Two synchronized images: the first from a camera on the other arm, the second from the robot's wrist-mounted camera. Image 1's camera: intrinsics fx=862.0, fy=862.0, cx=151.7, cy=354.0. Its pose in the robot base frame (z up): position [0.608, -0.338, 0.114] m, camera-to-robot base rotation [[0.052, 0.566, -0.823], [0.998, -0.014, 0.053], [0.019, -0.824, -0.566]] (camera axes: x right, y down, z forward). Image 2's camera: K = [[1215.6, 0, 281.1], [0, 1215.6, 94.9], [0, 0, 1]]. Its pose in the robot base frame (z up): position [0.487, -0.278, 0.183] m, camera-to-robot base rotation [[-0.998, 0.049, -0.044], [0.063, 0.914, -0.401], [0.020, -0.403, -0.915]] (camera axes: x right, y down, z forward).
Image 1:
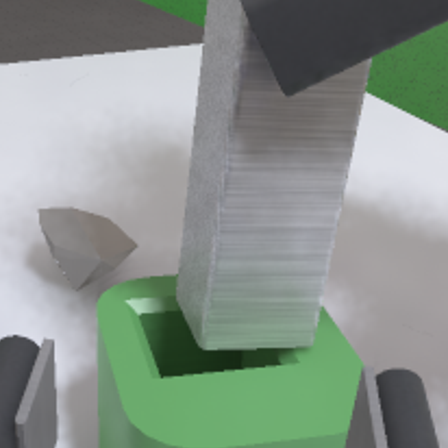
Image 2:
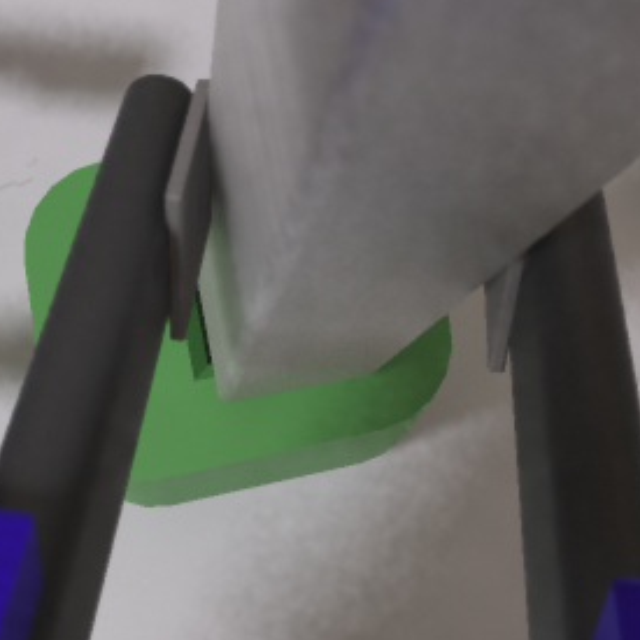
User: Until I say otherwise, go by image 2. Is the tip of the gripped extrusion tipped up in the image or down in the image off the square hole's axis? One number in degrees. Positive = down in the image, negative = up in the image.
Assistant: -4
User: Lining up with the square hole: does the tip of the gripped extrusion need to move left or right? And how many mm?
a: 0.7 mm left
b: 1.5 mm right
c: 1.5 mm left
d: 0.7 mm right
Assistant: c
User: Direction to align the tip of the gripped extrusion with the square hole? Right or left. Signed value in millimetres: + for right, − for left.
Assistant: -1.5
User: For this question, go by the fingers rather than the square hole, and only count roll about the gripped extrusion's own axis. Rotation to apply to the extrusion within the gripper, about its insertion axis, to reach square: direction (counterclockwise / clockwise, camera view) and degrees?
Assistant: clockwise, 17°
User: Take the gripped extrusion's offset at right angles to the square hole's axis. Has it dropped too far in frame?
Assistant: Yes
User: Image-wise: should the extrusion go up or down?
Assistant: Up
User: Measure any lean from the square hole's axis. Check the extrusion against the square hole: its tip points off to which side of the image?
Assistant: Left
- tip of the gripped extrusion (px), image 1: [242, 319]
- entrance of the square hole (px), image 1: [208, 330]
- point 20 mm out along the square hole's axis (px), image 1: [214, 225]
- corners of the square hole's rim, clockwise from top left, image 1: [137, 304], [248, 294], [284, 357], [161, 370]
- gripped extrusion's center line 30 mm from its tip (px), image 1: [268, 150]
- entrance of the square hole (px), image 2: [272, 264]
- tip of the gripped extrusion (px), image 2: [284, 307]
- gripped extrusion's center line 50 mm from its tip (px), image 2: [338, 202]
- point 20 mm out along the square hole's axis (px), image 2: [275, 215]
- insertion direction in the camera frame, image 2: [-0.02, 0.40, 0.92]
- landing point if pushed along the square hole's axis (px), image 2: [284, 310]
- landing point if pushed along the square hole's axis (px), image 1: [241, 326]
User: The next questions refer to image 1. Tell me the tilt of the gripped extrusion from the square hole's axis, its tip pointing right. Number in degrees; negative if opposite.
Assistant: -3
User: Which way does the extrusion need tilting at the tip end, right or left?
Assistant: Right
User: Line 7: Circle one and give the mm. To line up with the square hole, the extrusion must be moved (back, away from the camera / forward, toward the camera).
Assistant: Forward, toward the camera, 2.1 mm
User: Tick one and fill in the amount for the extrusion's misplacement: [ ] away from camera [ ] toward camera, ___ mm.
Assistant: Away from camera, 2.1 mm
